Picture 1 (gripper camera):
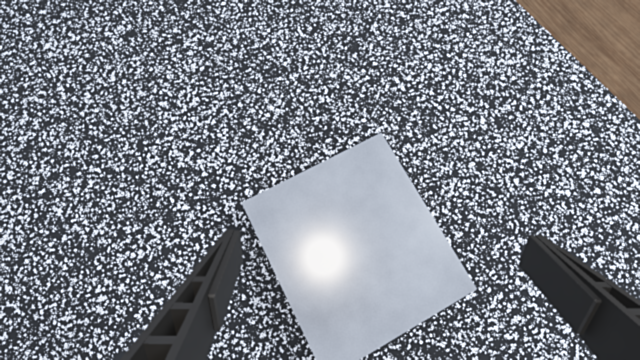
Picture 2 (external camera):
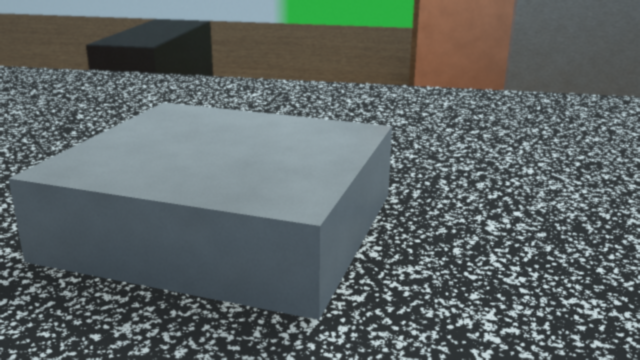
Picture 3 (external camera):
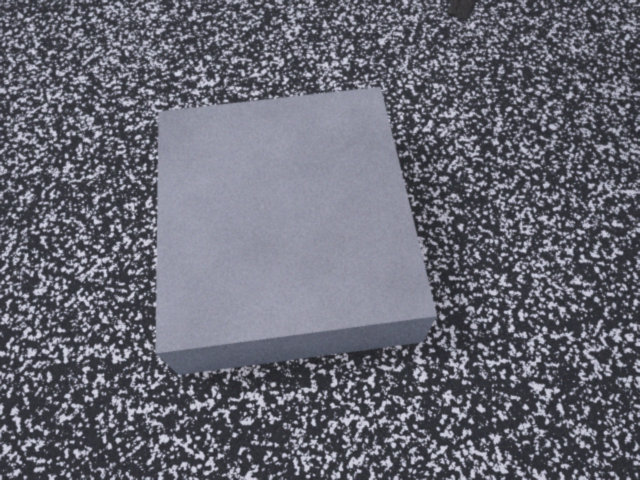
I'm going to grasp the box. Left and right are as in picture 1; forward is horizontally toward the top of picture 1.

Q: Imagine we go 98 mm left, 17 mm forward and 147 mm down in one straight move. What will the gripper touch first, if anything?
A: The box
